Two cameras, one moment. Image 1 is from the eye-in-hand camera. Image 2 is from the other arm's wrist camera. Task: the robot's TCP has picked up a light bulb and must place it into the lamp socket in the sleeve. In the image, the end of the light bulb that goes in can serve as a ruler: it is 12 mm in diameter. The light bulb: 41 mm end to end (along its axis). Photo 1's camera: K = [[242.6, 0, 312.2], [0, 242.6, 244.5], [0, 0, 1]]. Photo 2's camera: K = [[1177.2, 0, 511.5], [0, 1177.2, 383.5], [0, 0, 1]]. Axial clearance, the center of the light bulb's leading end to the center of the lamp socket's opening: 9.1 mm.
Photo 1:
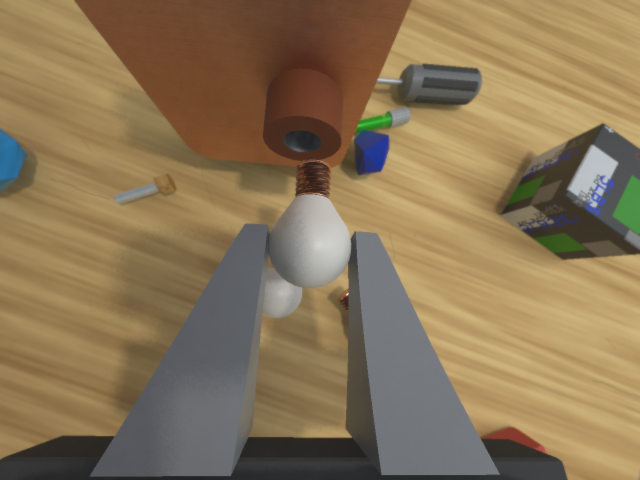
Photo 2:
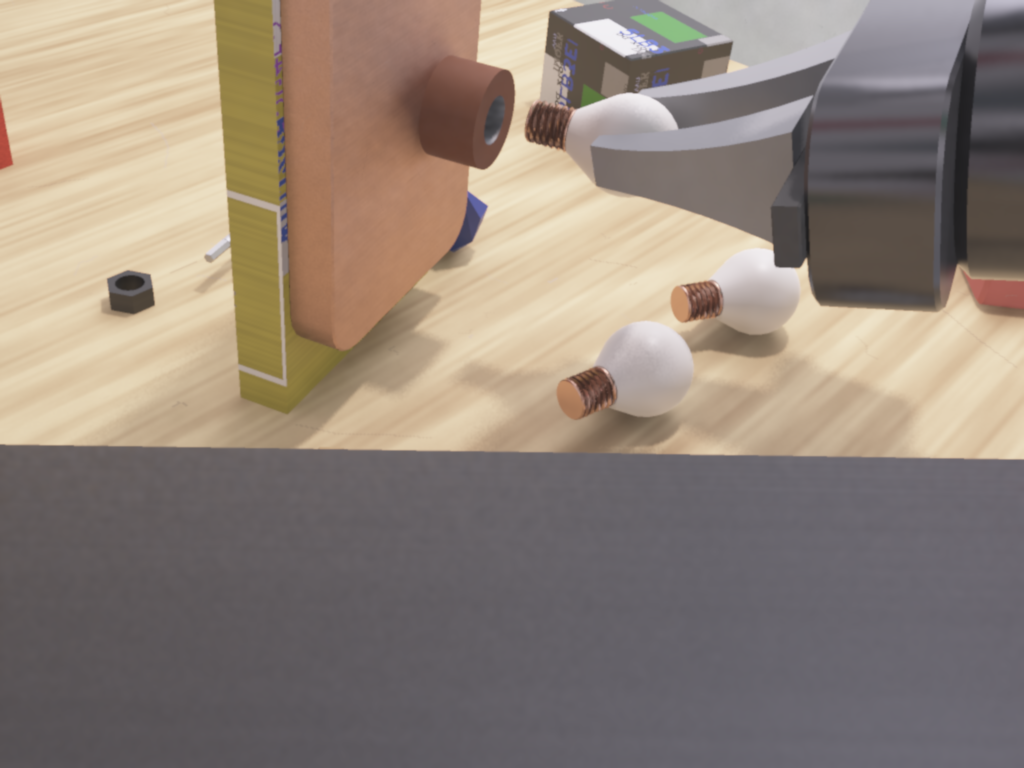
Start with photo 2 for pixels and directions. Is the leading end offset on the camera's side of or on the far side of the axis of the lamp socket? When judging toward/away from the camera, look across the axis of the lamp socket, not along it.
Far side

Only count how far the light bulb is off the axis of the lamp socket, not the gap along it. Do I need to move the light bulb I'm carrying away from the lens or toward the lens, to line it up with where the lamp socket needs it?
I need to move it toward the lens.

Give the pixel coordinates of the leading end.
(532, 120)

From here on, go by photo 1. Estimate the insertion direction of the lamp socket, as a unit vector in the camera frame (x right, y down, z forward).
[0.06, -0.99, 0.15]

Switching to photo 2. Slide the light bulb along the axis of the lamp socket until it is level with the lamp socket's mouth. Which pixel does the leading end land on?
(501, 112)

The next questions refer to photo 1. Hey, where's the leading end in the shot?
(313, 167)

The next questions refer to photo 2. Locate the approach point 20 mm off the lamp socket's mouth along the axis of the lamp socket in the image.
(563, 139)

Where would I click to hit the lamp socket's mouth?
(494, 120)

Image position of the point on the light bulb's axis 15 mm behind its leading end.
(584, 134)

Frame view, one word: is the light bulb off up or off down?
up

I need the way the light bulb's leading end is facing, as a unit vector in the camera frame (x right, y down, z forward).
[-0.92, -0.30, 0.26]

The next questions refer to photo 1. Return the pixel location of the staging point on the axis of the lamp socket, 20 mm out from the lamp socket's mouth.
(298, 197)

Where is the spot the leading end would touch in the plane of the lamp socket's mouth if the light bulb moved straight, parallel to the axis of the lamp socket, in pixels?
(315, 142)

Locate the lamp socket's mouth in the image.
(302, 142)
